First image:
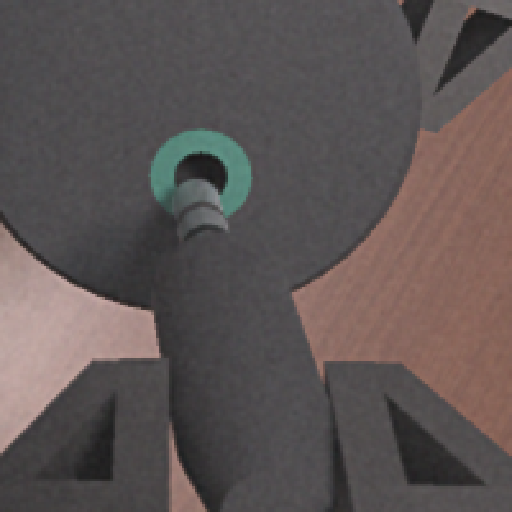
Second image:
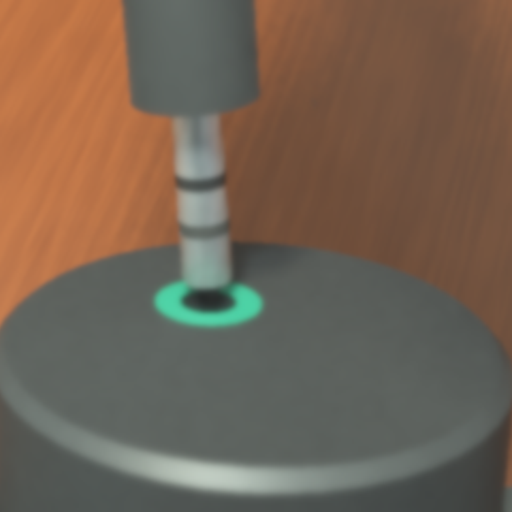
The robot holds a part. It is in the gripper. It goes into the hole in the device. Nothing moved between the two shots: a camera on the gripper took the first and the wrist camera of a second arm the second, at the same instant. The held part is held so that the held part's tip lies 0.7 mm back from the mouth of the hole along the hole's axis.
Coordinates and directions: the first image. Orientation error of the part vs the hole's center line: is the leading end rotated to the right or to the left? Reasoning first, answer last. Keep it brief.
Leading end at x=194, y=198
30 mm back along its center line: x=257, y=444
If it were straight, that would be at x=203, y=445
The difference has a component of 53.8 px to the right
At about 18.62 px/mm, that's 53.8 / 18.62 = 2.9 mm
Its back end leans asin(2.9 / 30) = 6° that way, so its leading end points to the left
Answer: Left
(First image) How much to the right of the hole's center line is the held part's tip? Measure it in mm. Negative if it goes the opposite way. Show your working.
Leading end at x=194, y=198, hole at x=200, y=176
Gap along the axis ≈ 0.7 mm
Pushed straight in, it lands at x=194, y=194
Its miss has a component of 7.2 px to the left
Scale that way ≈ 13.5 px/mm
Offset = 7.2 / 13.5 = 0.5 mm
Answer: -0.5
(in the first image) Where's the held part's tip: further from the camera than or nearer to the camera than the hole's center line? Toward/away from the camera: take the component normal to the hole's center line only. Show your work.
The first image: leading end at x=194, y=198, hole at x=200, y=176
The second image: leading end at x=208, y=284, hole at x=208, y=302
Let g be the gap along the axis, d the offset away from the first image's camera, and s the offset to the right in the first image
s ≈ -0.5 mm
In the first image it looks 1.5 mm out along the axis: 0.42 g + 0.91 d + 0.01 s = 1.5
In the second image it looks 1.2 mm out along the axis: 0.91 g + 0.38 d - 0.17 s = 1.2
Solving: g = 0.7 mm, d = 1.3 mm
Answer: Further
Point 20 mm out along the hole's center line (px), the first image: x=207, y=318
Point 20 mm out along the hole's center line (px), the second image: x=216, y=22
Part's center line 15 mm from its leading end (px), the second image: x=193, y=82
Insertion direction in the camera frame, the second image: [-0.02, 0.97, 0.25]
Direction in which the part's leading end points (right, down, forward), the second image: [0.07, 0.96, 0.28]
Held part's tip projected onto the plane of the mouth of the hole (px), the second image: x=207, y=293
